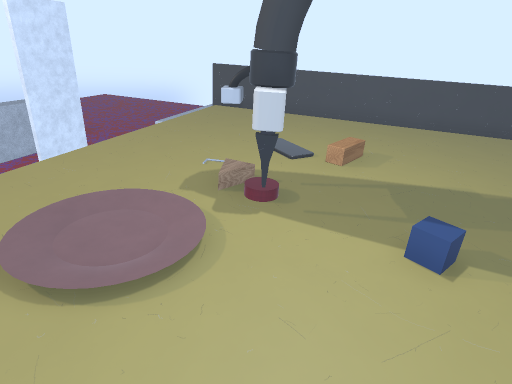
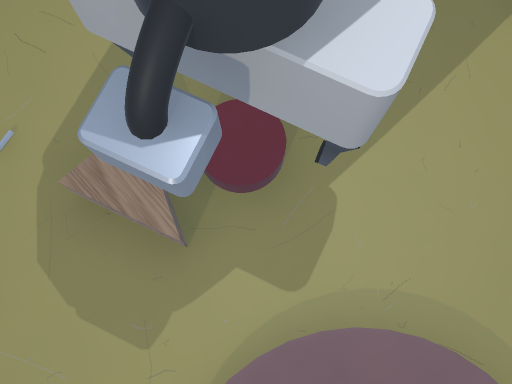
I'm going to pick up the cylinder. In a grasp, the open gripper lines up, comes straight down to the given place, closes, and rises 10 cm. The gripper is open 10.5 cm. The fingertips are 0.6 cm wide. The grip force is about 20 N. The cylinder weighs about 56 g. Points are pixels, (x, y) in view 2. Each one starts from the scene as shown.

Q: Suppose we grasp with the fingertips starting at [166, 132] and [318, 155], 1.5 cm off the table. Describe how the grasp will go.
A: It's held firmly, and lifts cleanly.

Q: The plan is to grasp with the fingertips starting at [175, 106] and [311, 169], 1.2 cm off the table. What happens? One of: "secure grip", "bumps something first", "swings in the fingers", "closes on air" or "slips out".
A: secure grip

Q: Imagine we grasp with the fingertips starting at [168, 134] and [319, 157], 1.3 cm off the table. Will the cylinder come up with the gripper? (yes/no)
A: yes
